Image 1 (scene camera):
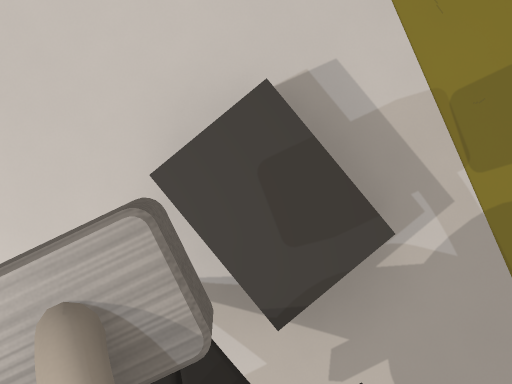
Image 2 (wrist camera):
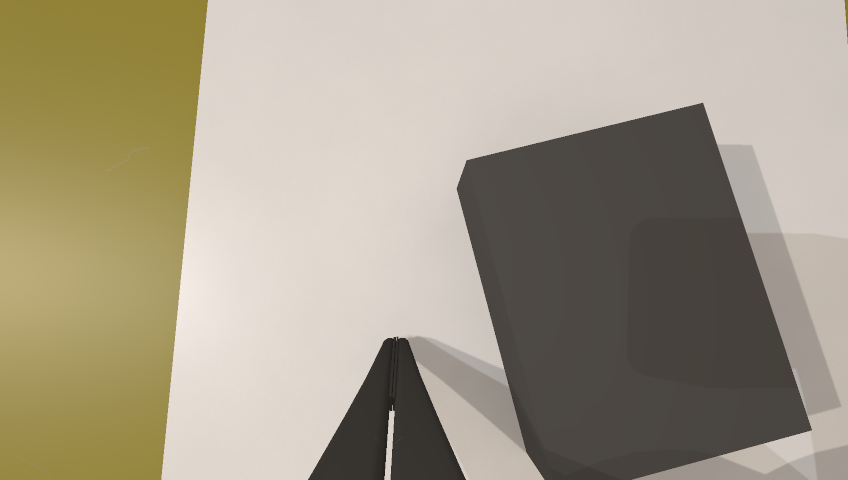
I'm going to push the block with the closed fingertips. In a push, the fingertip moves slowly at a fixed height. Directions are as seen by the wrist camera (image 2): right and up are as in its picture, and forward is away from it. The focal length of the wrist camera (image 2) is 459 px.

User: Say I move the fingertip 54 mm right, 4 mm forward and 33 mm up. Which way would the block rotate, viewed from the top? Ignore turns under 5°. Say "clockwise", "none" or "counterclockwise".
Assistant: clockwise

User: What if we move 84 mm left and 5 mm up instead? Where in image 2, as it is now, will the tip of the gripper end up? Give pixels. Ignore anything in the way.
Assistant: [100, 324]
